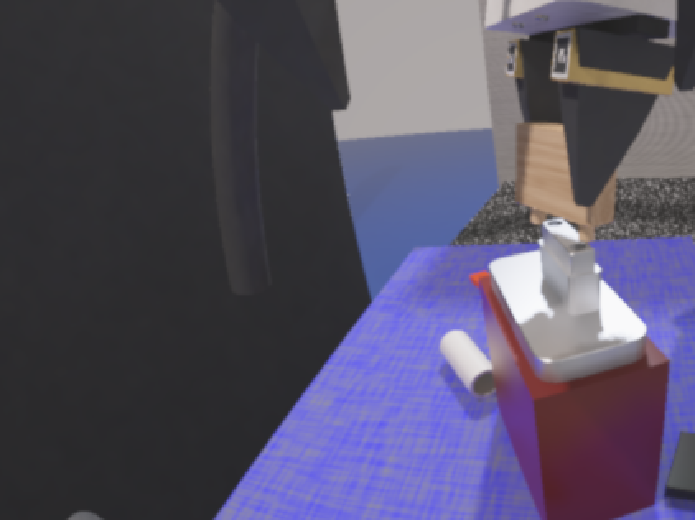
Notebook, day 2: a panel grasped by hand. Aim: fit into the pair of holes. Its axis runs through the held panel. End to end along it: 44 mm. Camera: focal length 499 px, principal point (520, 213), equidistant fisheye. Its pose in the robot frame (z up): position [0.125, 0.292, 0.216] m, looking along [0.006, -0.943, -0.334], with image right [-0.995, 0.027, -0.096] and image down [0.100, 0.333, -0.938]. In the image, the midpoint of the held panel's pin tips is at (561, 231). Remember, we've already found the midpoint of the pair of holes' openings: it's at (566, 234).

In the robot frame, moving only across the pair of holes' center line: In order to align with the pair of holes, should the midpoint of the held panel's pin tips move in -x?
Yes
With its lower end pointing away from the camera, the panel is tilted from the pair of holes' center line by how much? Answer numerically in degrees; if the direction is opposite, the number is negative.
-3
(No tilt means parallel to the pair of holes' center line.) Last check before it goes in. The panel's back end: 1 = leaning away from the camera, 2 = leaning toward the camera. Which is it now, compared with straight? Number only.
1
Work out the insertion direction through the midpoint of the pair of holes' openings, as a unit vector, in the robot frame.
[0.00, 0.00, -1.00]
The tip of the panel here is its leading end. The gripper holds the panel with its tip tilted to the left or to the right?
The tip is tilted to the left.
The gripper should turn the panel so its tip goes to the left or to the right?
So the tip goes to the right.
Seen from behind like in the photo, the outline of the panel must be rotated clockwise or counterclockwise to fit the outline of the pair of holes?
clockwise
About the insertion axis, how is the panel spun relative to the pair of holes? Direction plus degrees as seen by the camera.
CCW 24°
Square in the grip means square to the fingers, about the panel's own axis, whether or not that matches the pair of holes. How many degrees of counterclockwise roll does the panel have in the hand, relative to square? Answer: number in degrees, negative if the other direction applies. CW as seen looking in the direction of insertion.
24
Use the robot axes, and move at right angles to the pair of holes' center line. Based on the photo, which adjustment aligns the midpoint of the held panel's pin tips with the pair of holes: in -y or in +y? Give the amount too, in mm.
1 mm -y
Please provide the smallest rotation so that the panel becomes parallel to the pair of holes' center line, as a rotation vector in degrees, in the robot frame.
[-3, 7, 0]
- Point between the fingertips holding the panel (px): (562, 191)
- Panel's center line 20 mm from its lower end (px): (562, 185)
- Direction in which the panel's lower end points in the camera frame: [-0.02, 0.96, 0.29]
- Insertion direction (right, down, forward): [0.10, 0.94, 0.33]
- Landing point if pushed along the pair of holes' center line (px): (561, 235)
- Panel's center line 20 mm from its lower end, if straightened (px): (557, 186)
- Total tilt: 7 deg
